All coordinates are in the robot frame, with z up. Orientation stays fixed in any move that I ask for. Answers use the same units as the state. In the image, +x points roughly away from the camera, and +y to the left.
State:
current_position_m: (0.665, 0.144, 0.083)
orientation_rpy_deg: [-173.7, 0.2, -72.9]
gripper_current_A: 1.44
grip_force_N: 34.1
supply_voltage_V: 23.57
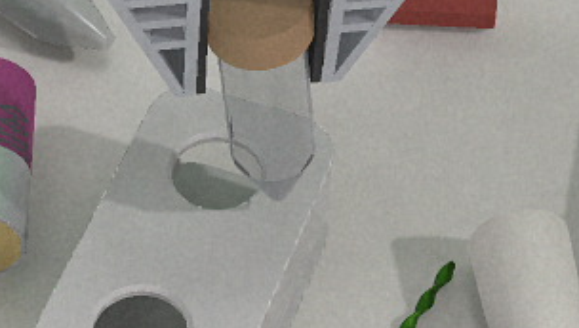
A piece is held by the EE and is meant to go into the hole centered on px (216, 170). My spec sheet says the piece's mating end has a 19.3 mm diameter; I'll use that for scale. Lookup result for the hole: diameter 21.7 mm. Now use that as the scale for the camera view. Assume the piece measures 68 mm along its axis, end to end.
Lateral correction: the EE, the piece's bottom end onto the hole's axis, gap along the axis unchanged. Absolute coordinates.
(0.675, 0.160, 0.083)

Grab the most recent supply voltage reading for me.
23.57 V
